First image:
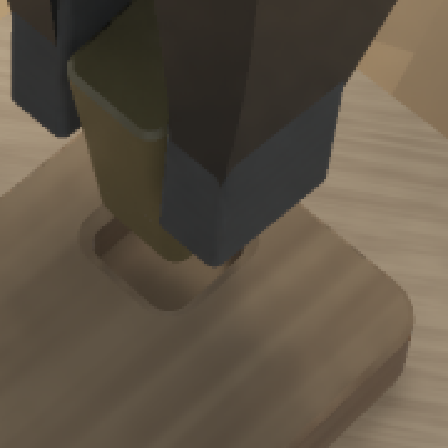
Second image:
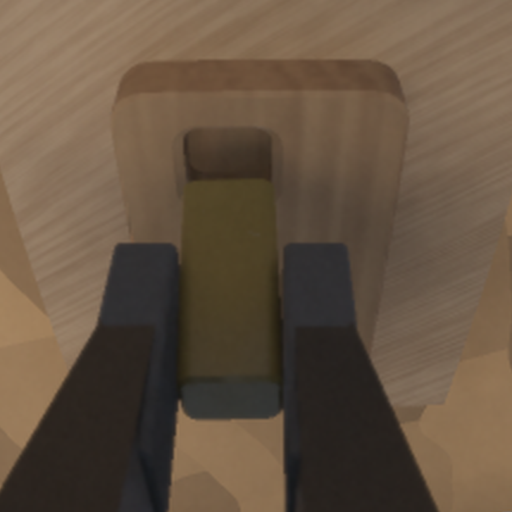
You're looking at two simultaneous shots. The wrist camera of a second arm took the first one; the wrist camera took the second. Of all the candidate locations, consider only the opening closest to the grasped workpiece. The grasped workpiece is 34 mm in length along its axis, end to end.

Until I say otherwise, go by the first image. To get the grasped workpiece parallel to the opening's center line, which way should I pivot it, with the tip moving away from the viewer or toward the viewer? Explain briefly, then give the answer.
Tip at [176, 195]
30 mm back along its center line: [153, 79]
If it were straight, that would be at [180, 48]
The difference has a component of 29.6 px toward the viewer
At about 7.44 px/mm, that's 29.6 / 7.44 = 4.0 mm
Its rear end leans asin(4.0 / 30) = 8° that way, so its tip points away from the viewer
Final answer: toward
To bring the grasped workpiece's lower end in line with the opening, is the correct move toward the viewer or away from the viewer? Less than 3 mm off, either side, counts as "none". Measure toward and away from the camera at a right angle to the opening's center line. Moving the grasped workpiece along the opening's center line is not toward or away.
none
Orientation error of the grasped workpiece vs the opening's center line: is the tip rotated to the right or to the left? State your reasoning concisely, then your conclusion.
Tip at [176, 195]
30 mm back along its center line: [153, 79]
If it were straight, that would be at [180, 48]
The difference has a component of 25.7 px to the left
At about 9.18 px/mm, that's 25.7 / 9.18 = 2.8 mm
Its rear end leans asin(2.8 / 30) = 5° that way, so its tip points to the right
Final answer: right
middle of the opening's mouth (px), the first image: [168, 237]
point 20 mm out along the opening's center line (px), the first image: [170, 148]
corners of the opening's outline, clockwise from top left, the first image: [82, 236], [168, 164], [255, 237], [169, 313]
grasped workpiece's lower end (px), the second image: [229, 205]
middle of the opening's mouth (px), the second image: [228, 169]
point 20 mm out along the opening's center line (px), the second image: [224, 254]
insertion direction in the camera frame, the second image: [-0.01, -0.70, 0.71]
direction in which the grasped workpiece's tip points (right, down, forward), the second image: [-0.04, -0.81, 0.59]
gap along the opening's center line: 9.7 mm
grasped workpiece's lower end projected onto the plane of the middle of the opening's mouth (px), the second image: [231, 167]
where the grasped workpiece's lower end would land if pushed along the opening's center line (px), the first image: [175, 236]
